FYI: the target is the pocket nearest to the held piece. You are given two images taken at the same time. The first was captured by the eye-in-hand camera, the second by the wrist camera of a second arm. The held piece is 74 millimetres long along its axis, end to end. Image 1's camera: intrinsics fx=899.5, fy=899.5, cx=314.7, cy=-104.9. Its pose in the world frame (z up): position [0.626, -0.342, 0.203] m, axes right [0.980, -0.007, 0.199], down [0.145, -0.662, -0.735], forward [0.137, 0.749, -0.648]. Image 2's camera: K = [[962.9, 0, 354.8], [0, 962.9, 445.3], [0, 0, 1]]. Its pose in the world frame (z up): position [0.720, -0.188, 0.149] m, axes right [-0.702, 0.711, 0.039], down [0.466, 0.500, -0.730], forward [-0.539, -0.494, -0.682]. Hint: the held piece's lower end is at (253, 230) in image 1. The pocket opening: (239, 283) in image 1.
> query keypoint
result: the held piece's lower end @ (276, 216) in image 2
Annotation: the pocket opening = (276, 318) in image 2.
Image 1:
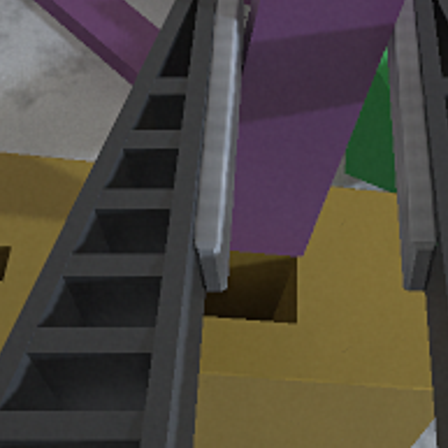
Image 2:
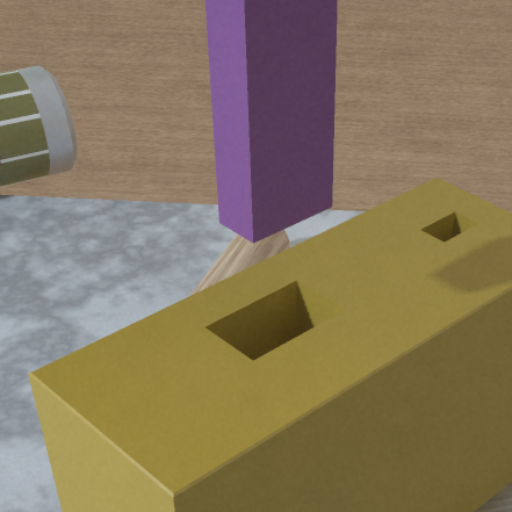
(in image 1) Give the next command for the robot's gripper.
It's lined up and straight, so slide it straight in.
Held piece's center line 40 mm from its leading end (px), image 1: (306, 58)
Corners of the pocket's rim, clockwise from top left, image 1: (184, 245), (297, 256), (296, 323), (176, 314)
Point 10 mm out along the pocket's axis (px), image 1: (249, 253)
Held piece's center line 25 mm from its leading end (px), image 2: (273, 28)
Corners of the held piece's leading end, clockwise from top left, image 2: (219, 224), (298, 189), (332, 208), (253, 244)
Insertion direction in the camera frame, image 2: [-0.04, 0.73, 0.68]
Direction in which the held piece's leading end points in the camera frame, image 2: [-0.04, 0.73, 0.68]
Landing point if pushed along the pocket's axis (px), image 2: (278, 317)
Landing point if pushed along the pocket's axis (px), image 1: (236, 283)
